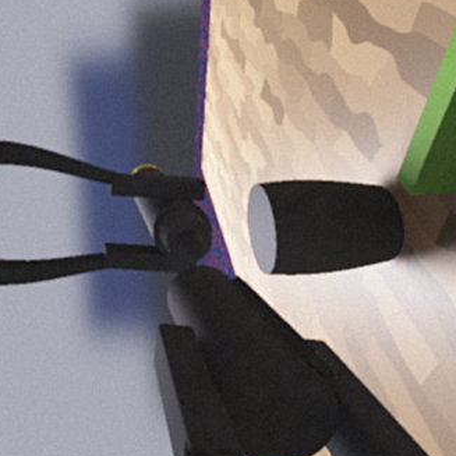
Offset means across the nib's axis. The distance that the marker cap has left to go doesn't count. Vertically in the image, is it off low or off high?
Low
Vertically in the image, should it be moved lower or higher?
Higher
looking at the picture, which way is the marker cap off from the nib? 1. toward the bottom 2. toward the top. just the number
1
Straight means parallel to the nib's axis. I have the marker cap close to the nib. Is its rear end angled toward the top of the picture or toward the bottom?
Top
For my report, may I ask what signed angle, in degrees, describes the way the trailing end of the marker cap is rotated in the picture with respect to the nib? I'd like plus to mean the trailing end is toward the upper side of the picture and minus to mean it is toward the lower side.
+2°
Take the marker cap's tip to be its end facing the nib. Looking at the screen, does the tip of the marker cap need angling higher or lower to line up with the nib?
Higher
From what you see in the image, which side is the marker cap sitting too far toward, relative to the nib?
The left
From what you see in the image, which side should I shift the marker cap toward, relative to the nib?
The right
